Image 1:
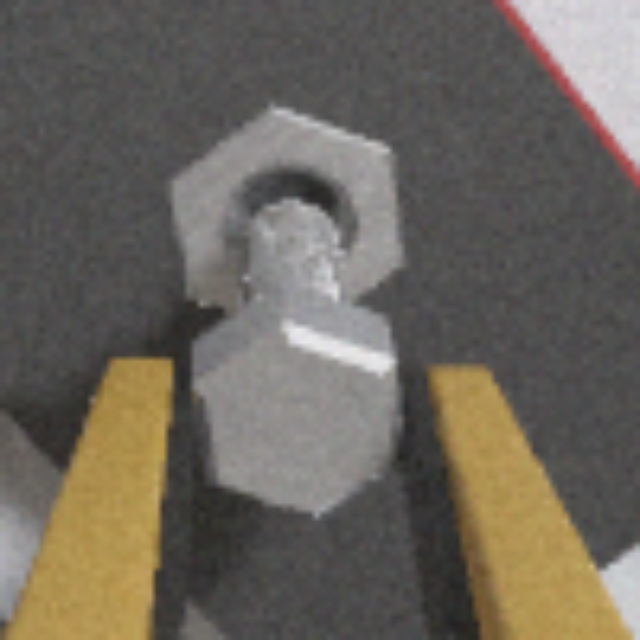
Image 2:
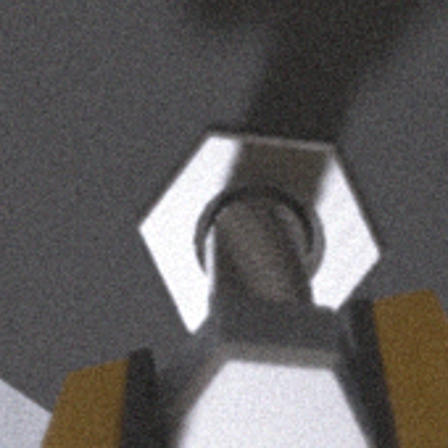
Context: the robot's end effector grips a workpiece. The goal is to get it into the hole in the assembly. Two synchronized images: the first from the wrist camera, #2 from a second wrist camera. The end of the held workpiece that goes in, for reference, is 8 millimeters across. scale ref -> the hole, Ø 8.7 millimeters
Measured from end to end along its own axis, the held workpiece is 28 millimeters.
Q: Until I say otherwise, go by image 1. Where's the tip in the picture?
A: [289, 246]
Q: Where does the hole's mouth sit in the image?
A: [288, 227]
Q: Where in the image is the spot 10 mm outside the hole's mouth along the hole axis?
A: [299, 279]
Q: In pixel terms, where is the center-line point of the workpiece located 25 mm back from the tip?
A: [299, 405]
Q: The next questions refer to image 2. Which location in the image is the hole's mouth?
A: [259, 241]
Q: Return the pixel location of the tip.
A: [257, 242]
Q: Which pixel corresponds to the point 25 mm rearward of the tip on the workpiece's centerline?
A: [268, 421]
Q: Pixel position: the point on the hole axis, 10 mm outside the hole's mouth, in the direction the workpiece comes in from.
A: [257, 307]
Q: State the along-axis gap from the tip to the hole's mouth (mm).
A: 1.7 mm
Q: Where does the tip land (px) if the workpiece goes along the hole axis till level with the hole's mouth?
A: [257, 231]
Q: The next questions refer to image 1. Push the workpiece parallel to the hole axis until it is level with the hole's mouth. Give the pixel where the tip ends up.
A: [288, 237]
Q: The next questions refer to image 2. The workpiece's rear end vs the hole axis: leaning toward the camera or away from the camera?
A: toward
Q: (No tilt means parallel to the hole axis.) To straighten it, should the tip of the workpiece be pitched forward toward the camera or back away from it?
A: The tip should be pitched forward toward the camera.
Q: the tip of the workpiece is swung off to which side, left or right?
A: left
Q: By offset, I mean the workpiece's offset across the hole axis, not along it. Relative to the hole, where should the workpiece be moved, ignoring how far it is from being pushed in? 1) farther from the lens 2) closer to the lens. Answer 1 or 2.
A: 1
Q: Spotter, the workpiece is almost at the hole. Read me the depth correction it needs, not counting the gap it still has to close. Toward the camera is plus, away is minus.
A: -0.8 mm
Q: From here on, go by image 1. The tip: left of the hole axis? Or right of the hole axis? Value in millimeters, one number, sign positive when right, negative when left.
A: -0.2
